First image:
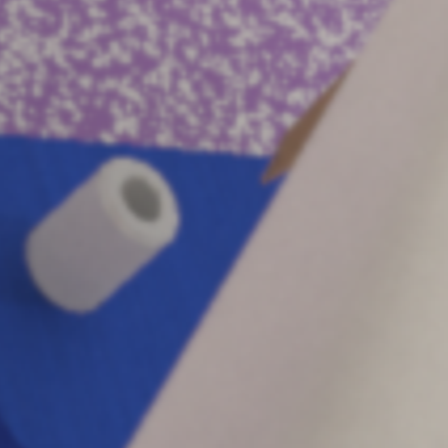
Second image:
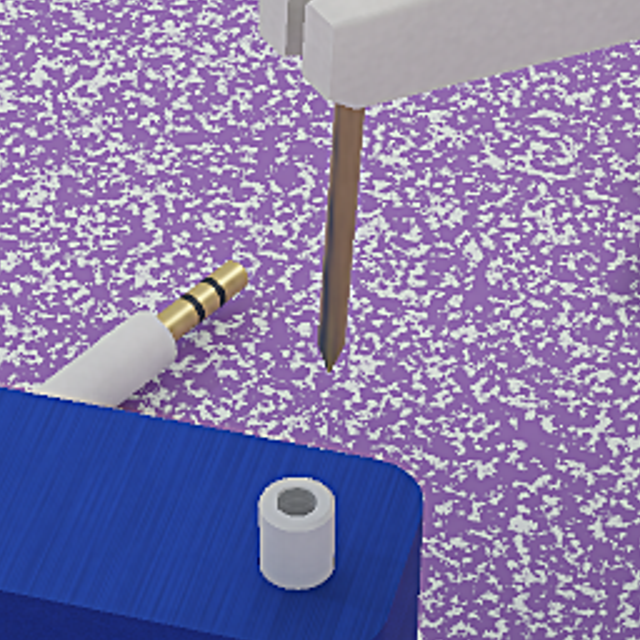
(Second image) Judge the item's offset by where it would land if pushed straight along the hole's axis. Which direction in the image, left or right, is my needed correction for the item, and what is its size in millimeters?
Left, 2.4 mm
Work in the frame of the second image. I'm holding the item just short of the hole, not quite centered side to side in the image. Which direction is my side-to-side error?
Rightward.
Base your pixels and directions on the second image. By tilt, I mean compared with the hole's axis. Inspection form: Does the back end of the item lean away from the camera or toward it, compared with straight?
The back end leans 3° toward the camera.
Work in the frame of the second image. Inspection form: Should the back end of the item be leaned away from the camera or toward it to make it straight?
The back end should be leaned 3° away from the camera.
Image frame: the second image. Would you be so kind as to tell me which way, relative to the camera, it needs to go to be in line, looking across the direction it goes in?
Toward the camera
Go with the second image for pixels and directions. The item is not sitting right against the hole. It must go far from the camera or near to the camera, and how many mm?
Near to the camera, by 4.9 mm.
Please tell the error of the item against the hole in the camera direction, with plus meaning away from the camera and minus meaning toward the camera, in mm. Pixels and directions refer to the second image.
+4.9 mm
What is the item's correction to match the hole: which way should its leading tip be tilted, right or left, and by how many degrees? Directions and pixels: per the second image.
Right, 2 degrees
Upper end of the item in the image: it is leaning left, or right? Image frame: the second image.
right
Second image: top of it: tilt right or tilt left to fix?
left
